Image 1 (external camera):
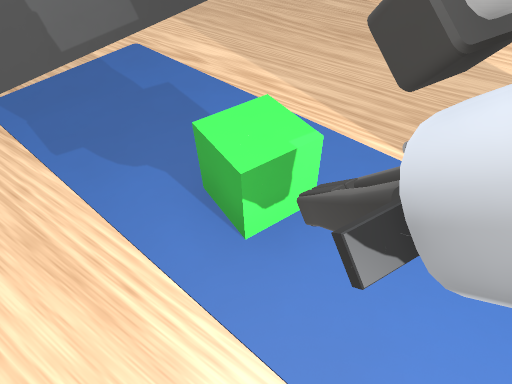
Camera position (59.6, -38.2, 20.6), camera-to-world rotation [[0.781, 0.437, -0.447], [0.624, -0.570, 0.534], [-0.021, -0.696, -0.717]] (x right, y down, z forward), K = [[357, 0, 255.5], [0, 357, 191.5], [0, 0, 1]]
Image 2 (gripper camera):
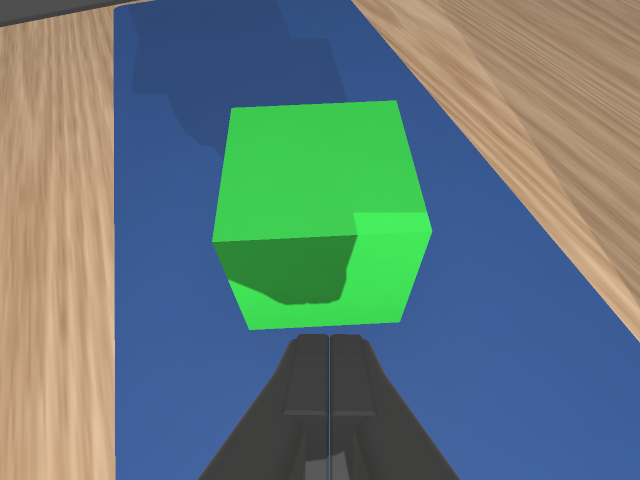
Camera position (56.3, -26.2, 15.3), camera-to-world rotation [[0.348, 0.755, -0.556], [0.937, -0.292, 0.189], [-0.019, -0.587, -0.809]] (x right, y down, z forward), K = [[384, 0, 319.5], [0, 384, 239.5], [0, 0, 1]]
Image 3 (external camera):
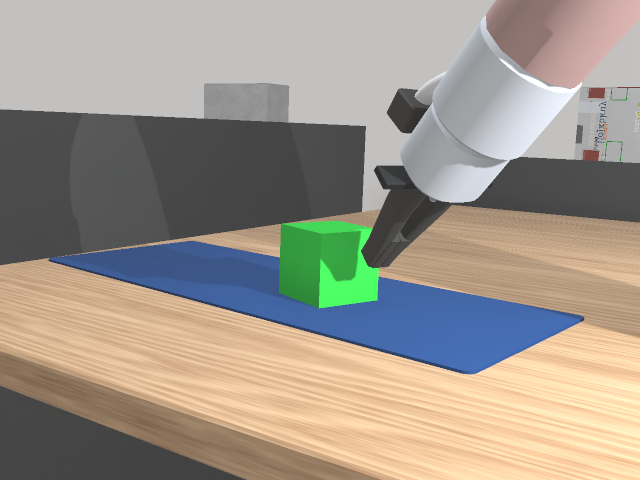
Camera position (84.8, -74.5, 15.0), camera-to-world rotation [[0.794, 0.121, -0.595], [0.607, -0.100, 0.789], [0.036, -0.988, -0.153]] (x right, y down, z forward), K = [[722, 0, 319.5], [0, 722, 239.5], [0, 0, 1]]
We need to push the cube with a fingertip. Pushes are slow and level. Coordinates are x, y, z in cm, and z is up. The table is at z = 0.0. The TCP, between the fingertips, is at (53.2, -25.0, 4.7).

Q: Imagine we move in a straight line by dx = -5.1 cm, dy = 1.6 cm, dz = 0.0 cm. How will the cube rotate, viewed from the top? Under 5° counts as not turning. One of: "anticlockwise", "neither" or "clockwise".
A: neither

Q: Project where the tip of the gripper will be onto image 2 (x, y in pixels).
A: (320, 219)

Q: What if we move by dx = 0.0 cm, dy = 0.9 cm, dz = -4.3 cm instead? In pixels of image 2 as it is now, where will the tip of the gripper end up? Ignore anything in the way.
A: (351, 397)

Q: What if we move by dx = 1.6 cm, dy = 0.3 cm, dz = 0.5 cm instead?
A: (363, 419)

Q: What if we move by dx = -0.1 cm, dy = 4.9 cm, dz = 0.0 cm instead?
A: (479, 309)

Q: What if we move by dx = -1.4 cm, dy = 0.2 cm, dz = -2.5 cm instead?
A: (320, 351)
